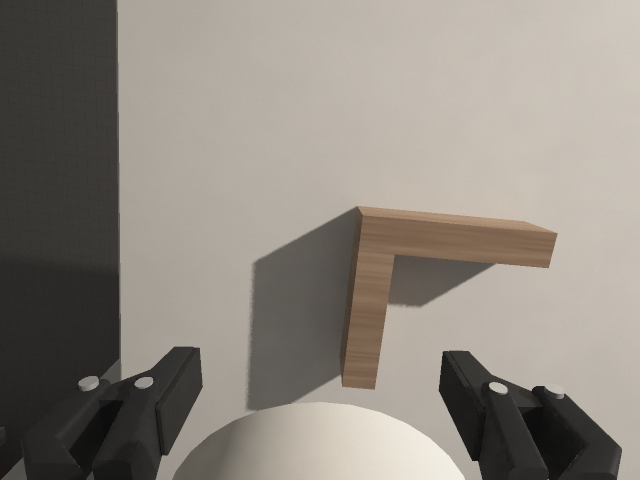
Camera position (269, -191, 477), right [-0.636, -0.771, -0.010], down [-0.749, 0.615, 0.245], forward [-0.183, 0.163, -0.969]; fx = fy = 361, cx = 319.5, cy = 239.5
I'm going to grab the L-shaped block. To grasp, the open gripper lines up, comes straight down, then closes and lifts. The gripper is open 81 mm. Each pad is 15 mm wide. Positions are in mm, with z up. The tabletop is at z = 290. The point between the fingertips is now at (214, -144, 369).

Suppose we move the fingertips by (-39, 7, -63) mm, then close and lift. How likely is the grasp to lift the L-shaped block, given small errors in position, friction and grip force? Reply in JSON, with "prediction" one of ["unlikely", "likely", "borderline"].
{"prediction": "likely"}

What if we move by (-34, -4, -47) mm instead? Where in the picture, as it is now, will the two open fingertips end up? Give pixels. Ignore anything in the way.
(289, 353) and (458, 356)

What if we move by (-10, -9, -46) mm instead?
(263, 313) and (438, 316)

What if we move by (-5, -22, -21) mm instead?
(269, 312) and (477, 315)
